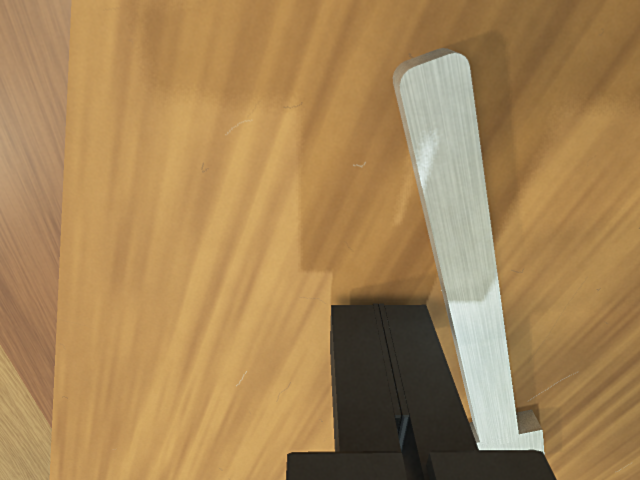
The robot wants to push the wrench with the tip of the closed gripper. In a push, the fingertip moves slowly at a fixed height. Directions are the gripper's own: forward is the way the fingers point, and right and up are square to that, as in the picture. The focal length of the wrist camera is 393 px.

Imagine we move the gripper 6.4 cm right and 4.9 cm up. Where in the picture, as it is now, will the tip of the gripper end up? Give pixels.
[626, 188]

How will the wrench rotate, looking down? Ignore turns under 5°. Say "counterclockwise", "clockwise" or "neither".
clockwise
